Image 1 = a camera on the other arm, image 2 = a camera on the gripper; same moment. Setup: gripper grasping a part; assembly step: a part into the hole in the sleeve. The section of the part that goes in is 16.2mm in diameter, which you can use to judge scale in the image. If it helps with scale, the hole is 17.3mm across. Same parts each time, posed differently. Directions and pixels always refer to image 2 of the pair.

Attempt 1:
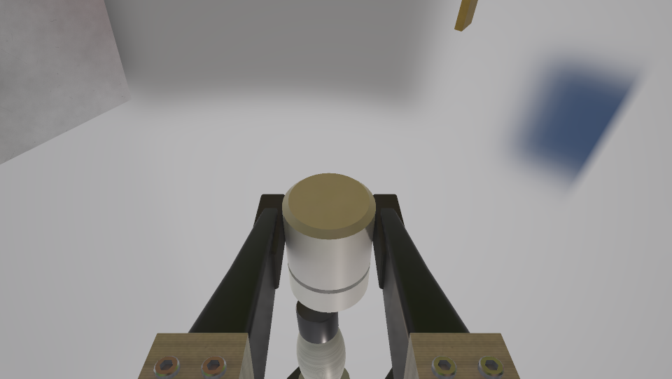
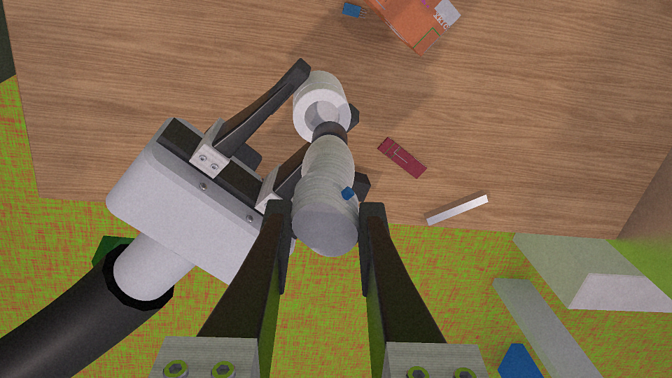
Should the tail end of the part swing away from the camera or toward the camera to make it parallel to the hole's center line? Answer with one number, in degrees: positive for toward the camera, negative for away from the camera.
1
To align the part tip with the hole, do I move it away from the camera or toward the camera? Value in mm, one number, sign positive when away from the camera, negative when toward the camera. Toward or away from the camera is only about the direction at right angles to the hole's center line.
-4.5
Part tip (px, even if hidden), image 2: [329, 137]

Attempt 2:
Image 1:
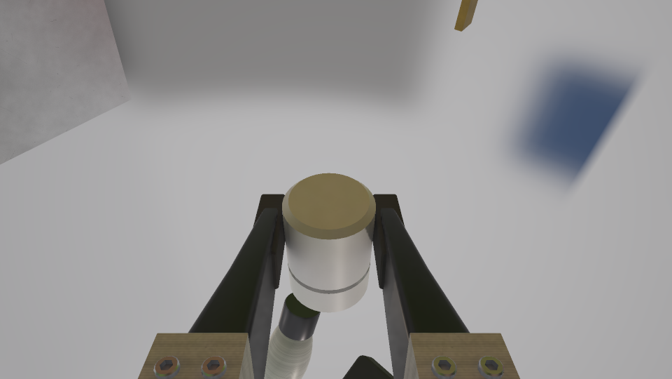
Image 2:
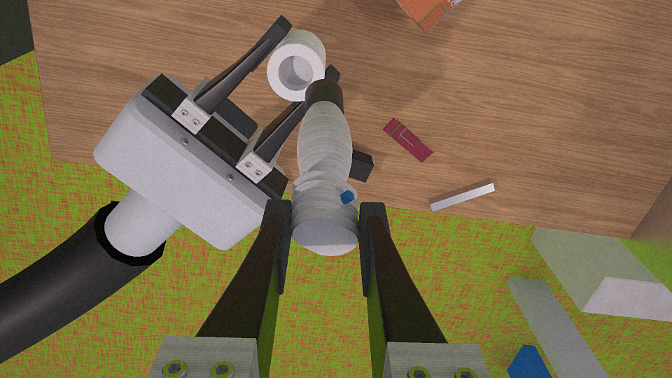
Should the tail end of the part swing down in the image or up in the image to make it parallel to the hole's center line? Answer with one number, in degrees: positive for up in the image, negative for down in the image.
20
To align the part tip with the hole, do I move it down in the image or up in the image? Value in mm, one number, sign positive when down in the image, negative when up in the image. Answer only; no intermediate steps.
-0.8
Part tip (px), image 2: [324, 94]
